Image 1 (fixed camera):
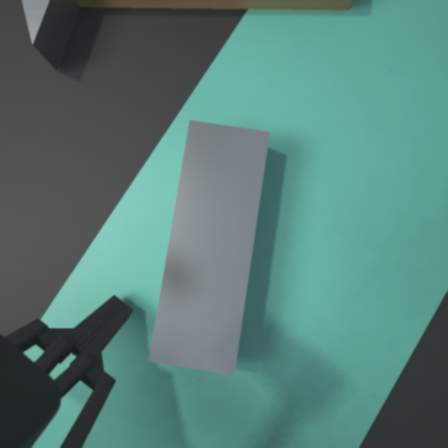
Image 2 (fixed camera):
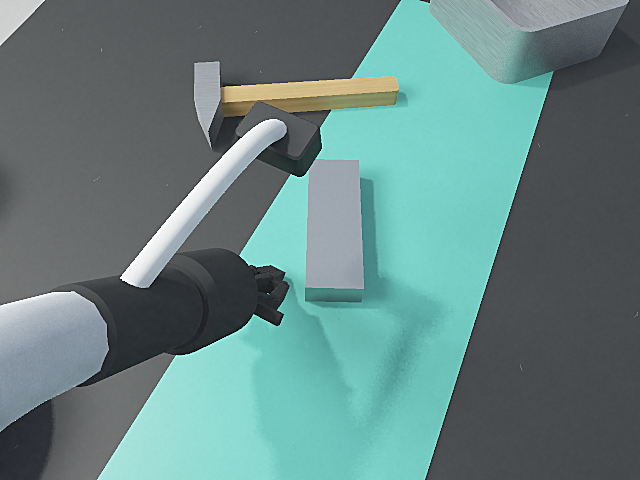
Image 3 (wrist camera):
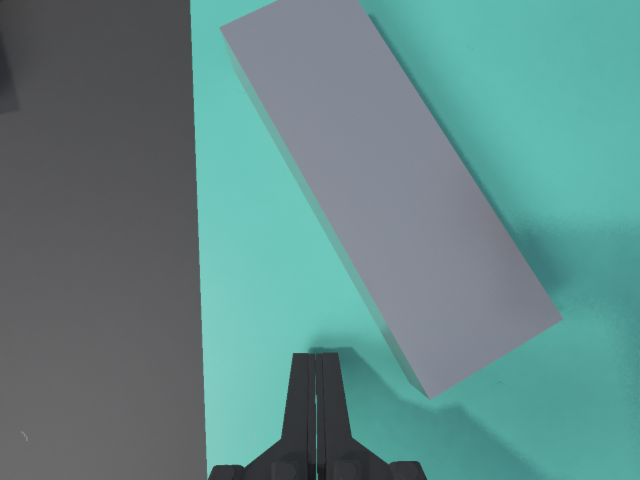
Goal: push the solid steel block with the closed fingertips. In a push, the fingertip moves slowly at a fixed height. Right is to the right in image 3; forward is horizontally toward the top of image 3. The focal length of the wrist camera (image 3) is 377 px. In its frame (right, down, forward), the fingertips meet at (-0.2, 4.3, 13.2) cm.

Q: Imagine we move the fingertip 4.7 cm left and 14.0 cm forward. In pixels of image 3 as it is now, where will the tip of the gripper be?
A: (201, 10)

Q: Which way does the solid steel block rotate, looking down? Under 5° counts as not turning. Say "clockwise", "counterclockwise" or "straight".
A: straight

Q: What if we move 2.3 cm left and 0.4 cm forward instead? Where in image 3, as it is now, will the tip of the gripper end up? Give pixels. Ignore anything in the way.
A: (249, 352)

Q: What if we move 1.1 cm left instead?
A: (282, 363)
